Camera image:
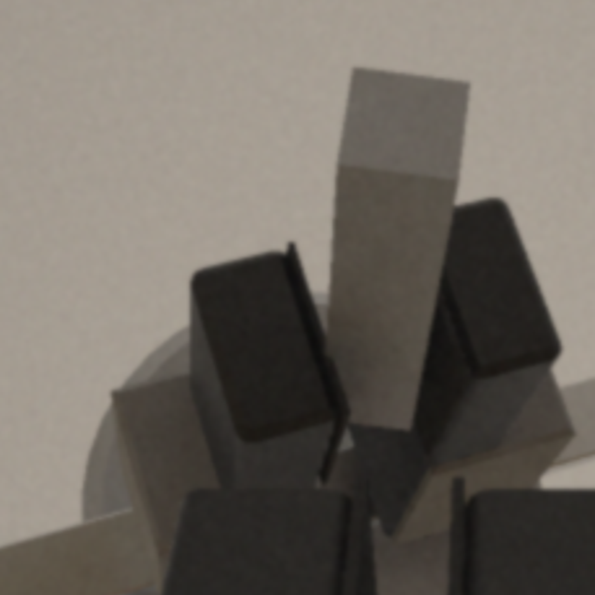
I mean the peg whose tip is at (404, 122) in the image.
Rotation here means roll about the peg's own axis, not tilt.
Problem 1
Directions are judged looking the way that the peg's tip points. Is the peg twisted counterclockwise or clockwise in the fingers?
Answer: Counterclockwise
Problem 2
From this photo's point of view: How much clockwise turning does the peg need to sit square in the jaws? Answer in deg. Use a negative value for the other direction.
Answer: -25
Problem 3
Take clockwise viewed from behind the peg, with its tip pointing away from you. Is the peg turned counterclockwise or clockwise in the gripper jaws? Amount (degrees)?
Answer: Counterclockwise, 25°
